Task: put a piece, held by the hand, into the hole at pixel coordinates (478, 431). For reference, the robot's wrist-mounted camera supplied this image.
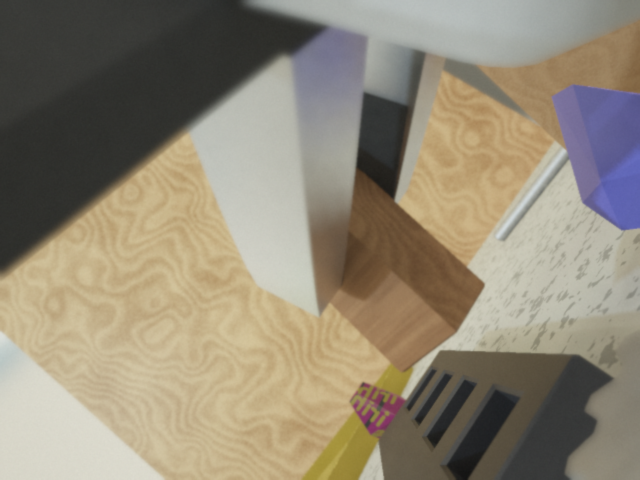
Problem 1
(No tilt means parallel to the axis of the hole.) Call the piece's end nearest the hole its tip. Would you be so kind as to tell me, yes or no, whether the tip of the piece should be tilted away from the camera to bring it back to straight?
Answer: No
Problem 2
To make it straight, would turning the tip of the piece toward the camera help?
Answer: Yes
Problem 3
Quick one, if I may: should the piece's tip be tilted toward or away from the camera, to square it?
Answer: Toward
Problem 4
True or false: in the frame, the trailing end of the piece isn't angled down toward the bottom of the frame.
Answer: True
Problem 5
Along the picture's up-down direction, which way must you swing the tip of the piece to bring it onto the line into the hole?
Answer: Upward
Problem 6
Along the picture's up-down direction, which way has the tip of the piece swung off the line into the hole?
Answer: Downward
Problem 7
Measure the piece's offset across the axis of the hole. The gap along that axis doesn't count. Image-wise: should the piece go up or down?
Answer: Down
